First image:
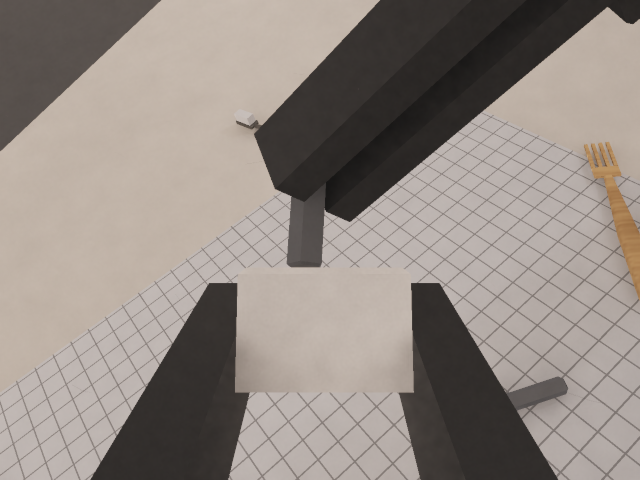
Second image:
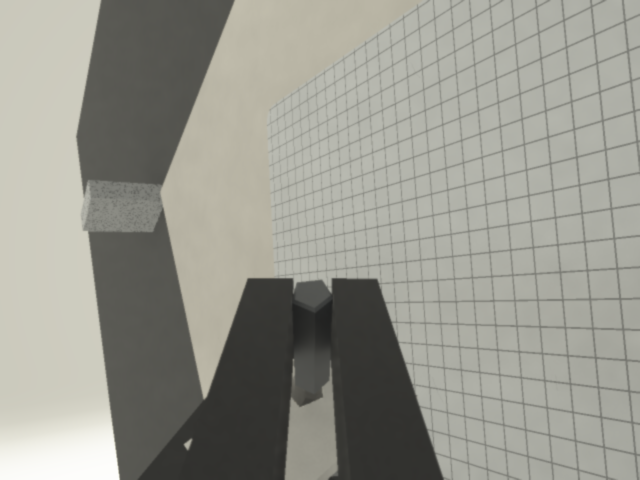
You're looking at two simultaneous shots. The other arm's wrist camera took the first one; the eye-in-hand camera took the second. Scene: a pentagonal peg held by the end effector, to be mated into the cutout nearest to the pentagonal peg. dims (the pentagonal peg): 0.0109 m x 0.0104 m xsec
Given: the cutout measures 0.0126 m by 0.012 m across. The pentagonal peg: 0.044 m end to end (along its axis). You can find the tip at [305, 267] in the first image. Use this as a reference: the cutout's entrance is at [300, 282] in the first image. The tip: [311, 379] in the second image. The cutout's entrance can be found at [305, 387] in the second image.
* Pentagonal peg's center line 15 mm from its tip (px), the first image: [308, 220]
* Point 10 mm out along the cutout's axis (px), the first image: [301, 249]
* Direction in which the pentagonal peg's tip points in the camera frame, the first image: [-0.05, 0.97, -0.25]
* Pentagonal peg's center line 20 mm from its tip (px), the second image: [311, 344]
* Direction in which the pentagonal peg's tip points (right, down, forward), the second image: [-0.02, 0.68, 0.73]
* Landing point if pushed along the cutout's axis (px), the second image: [313, 385]
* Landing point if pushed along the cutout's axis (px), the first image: [305, 283]
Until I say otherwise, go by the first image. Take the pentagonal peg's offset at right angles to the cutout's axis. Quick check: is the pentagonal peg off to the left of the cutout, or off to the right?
It's off to the right.
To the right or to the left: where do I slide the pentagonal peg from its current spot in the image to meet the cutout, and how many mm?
To the left, 1.3 mm
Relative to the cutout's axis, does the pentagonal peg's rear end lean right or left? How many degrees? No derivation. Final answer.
3 deg right
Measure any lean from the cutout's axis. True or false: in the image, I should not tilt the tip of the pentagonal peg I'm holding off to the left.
True
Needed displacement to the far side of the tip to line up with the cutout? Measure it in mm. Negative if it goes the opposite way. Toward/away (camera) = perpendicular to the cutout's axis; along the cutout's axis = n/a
-2.1
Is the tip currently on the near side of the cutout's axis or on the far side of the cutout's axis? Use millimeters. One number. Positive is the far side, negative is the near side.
2.1
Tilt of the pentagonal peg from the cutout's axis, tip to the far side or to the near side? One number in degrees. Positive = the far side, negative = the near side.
-6
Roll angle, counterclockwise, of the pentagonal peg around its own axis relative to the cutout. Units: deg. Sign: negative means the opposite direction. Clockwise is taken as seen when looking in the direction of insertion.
23
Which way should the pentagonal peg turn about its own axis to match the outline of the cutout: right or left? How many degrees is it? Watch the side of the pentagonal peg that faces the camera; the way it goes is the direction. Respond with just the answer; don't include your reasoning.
23 deg left
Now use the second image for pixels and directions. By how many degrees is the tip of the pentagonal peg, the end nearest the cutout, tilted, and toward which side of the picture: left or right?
7° to the left
